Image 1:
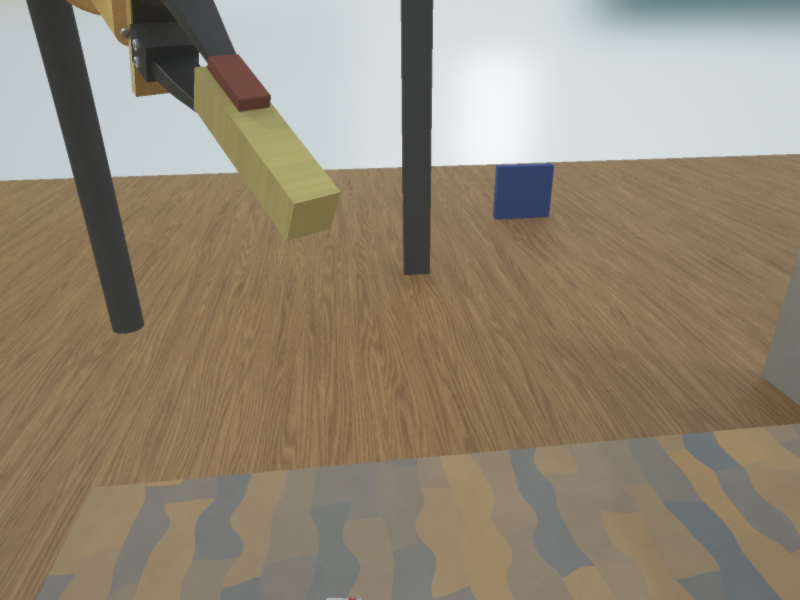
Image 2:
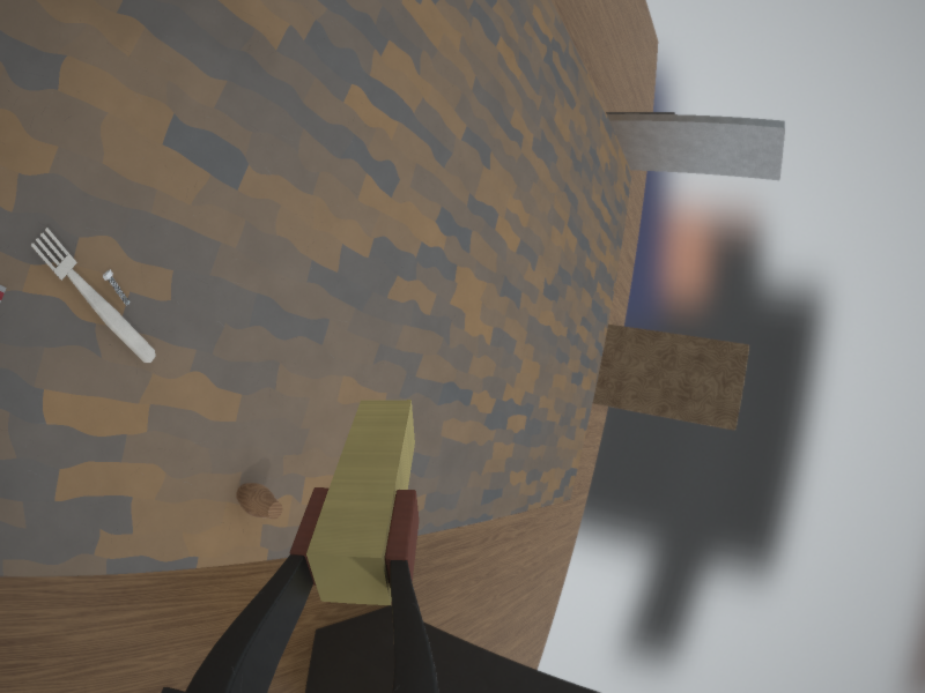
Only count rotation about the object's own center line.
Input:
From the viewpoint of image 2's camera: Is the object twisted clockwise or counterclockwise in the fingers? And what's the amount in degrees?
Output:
0°
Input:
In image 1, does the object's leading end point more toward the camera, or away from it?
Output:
toward
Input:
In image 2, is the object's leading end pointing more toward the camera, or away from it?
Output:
away
